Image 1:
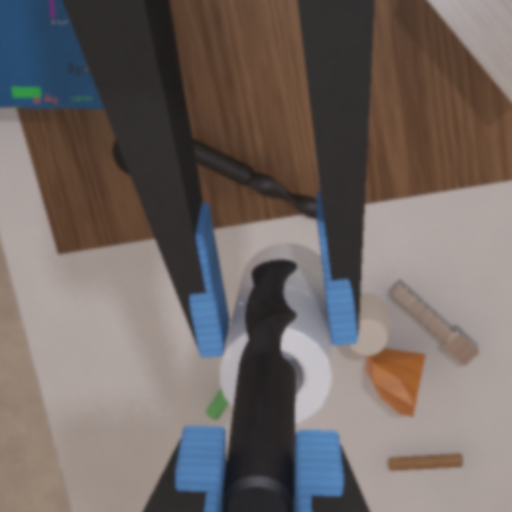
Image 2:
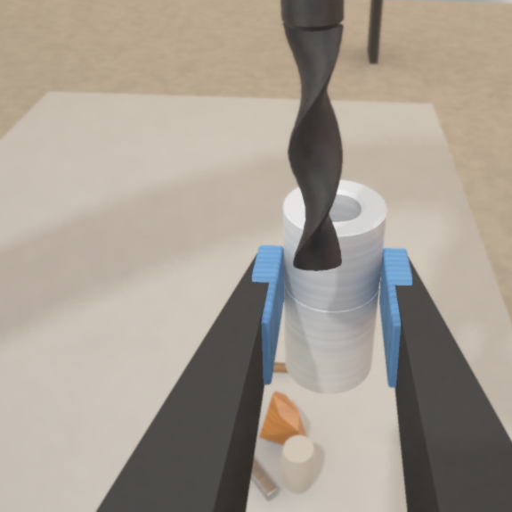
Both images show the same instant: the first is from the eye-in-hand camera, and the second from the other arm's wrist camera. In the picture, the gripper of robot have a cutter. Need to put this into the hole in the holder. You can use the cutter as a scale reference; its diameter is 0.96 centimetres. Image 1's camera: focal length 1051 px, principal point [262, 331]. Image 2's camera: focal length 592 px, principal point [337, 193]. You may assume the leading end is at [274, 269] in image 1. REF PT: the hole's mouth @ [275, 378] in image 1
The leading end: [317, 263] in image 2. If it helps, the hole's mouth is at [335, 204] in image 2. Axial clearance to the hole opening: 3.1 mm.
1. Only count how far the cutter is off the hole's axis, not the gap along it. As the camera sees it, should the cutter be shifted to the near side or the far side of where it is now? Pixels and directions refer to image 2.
the far side
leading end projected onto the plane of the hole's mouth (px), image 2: [317, 276]
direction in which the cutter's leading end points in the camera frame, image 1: [0.04, -0.42, 0.91]
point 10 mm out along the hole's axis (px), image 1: [272, 401]
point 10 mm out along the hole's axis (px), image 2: [336, 167]
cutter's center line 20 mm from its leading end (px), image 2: [315, 174]
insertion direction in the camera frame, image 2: [-0.04, 0.85, 0.52]
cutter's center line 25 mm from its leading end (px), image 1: [270, 320]
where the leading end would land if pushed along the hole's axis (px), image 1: [275, 264]
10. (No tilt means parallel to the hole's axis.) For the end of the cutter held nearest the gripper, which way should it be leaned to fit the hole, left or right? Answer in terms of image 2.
right
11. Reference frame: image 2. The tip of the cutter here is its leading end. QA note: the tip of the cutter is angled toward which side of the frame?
Right
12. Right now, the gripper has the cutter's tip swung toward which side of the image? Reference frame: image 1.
Left
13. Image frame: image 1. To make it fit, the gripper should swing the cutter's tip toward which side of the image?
Right
